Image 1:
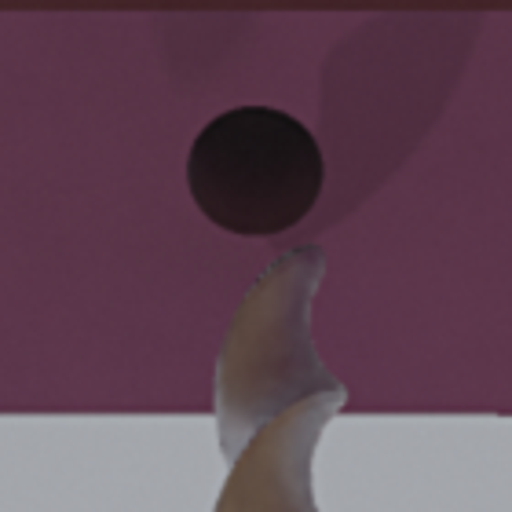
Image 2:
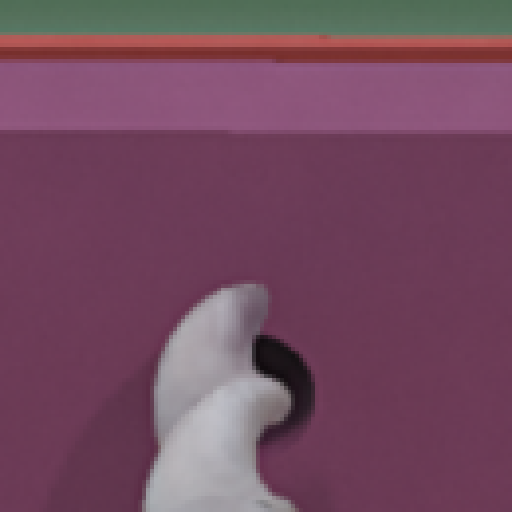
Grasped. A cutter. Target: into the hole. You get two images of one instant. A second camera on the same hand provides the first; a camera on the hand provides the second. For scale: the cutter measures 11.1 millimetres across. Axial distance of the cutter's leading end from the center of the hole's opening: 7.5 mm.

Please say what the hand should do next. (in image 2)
Move the cutter 2 mm right and 8 mm farther from the camera. Then push it straight in.

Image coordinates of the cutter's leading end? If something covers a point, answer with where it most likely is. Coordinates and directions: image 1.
(281, 290)

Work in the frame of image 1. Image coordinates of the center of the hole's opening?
(255, 172)

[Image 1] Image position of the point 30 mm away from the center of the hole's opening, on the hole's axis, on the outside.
(250, 316)

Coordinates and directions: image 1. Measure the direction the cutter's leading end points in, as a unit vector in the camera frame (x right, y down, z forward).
[0.01, -0.58, 0.81]

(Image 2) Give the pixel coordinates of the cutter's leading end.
(222, 334)

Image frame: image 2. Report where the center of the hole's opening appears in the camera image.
(248, 397)

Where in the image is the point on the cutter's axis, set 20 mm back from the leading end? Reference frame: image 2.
(222, 402)

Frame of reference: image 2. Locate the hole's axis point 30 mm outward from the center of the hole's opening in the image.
(251, 508)

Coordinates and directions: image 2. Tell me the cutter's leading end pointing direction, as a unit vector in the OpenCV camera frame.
[0.01, -0.36, 0.93]

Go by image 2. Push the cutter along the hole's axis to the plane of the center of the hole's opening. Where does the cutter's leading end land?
(222, 311)

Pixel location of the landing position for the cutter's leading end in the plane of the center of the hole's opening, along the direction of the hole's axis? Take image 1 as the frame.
(281, 256)

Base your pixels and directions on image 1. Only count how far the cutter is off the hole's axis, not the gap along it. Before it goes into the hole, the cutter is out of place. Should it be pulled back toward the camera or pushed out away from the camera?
Pulled back
